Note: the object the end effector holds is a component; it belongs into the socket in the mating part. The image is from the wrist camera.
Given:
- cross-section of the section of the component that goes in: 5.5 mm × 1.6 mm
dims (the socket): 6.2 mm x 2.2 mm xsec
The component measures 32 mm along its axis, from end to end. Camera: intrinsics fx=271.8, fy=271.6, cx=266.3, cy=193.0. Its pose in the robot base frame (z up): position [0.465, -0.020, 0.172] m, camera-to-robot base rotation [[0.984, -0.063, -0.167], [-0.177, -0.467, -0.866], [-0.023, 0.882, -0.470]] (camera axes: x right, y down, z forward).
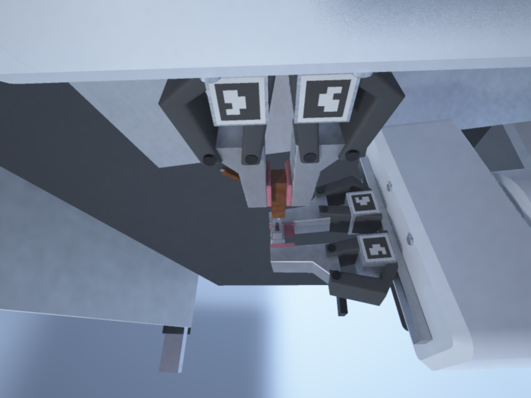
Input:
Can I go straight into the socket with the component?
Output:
Yes. It's lined up and straight, so slide it straight in.

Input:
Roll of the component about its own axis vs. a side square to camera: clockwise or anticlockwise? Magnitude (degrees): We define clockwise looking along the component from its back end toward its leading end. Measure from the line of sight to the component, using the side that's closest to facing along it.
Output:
Unclear from this view: somewhere between 10.0 degrees clockwise and 18.0 degrees anticlockwise. I'd look again from closer, or from another side.

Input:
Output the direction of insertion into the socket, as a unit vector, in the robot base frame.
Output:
[-0.15, -0.97, 0.17]

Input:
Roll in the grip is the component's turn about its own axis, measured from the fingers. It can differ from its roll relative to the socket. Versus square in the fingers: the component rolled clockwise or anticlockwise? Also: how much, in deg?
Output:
Can't tell exactly from this view: somewhere between 16.0 degrees clockwise and 12.0 degrees anticlockwise. I'd look again from closer, or from another side.

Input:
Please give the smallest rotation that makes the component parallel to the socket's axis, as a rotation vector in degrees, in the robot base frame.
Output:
[0, 0, 0]

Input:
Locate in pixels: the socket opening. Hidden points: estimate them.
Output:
[277, 226]

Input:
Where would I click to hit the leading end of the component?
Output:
[278, 216]

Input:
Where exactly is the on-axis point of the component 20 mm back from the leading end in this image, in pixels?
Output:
[278, 193]

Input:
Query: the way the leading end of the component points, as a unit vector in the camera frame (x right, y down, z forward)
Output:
[0.03, 0.62, 0.79]

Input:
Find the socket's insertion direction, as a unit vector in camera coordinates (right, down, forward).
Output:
[0.02, 0.62, 0.79]

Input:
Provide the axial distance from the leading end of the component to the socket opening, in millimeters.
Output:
10 mm

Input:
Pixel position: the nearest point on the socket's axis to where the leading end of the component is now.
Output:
[277, 216]

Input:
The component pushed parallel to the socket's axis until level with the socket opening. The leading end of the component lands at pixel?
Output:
[277, 226]
